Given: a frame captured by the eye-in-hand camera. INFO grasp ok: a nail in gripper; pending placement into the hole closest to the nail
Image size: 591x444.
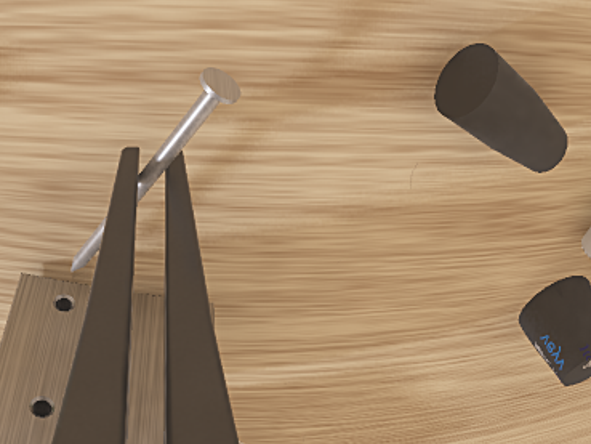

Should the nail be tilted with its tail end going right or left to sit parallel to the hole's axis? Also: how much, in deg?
19° left
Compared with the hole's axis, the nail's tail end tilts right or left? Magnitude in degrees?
19° right
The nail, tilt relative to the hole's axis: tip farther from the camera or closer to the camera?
Farther
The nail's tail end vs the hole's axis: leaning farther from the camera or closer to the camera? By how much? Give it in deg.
9° closer
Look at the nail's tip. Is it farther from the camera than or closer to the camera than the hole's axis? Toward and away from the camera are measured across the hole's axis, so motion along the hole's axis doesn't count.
Farther
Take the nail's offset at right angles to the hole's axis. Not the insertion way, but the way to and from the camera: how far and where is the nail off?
1.9 mm too far from the camera
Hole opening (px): (64, 303)
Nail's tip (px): (71, 270)
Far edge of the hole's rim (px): (64, 296)
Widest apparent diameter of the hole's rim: 17 px
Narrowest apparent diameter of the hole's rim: 13 px
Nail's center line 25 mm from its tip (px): (112, 221)
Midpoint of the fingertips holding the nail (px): (152, 153)
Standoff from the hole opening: 12.0 mm
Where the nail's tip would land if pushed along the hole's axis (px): (69, 297)
